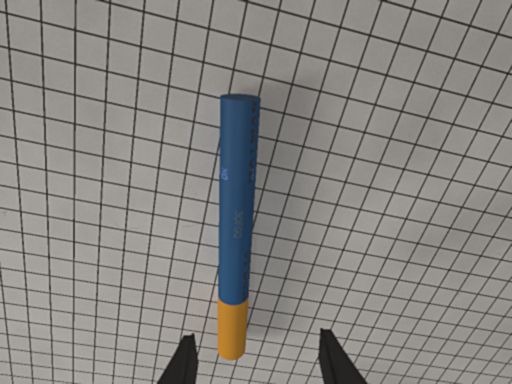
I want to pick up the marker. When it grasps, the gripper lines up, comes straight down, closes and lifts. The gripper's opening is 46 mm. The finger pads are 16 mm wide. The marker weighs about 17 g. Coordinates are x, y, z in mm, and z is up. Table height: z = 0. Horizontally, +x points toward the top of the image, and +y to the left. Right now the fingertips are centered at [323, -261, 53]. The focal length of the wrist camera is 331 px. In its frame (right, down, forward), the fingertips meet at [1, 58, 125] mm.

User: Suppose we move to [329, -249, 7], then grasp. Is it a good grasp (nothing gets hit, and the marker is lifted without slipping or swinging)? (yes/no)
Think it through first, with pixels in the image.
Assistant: Open fingertips: [184, 259] and [277, 255]
Their height above the table: 7 mm
Way in: clear.
The fingers overlap it by 10 mm from their tips.
Width at the pads: 16 mm
Once gripped, the pads press on it head-on.
Weight: about 17 g
Center of mass: [235, 246], 7 mm horizontally from the middle of where it's gripped
The pads can hold that.
Answer: yes

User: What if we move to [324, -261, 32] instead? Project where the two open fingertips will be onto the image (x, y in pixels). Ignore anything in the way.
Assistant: [203, 304] and [309, 299]

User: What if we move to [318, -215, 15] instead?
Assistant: [113, 289] and [208, 286]

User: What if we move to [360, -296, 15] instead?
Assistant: [281, 212] and [386, 208]

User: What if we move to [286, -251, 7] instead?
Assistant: [194, 323] and [277, 320]

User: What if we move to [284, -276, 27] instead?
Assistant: [238, 357] and [330, 353]

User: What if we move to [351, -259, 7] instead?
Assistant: [200, 221] and [298, 217]
